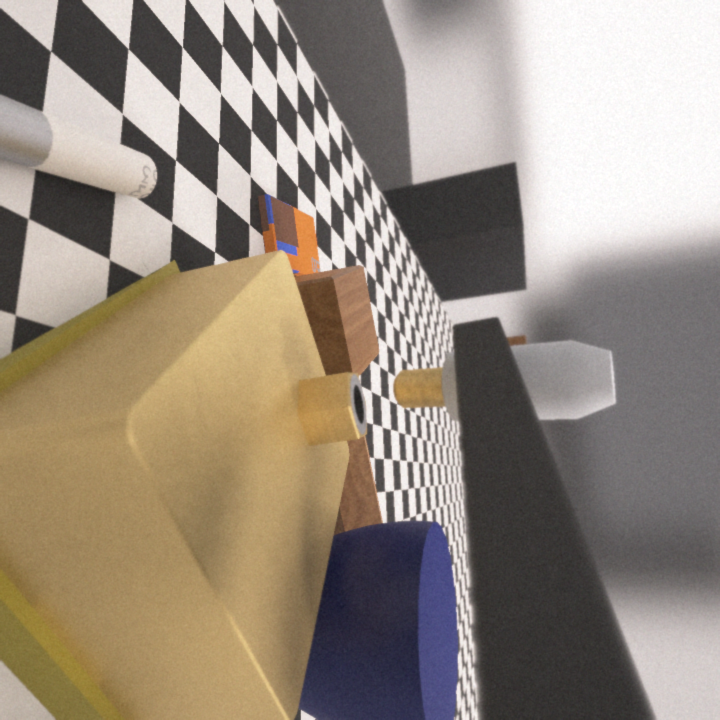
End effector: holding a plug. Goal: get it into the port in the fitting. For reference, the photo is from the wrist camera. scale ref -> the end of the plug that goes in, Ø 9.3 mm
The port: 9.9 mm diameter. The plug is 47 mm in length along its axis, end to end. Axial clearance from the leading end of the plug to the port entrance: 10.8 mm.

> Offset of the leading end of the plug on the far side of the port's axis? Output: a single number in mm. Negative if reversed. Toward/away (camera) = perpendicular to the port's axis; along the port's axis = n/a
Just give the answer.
-2
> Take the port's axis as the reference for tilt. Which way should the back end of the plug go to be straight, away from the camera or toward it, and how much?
Away from the camera, 16.4 degrees.
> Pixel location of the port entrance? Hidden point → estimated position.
(358, 404)
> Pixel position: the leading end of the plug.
(398, 389)
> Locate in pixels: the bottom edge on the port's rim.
(361, 423)
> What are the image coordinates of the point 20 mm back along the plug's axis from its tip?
(479, 384)
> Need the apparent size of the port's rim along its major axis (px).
39
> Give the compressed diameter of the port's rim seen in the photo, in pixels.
9
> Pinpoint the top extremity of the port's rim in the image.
(355, 384)
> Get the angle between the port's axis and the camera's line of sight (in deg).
76.9
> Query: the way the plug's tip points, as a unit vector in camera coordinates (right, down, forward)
[-0.88, 0.08, 0.47]
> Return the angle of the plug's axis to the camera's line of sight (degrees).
65.5
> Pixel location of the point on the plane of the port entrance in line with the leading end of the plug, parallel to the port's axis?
(355, 396)
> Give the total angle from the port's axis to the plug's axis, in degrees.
17.2
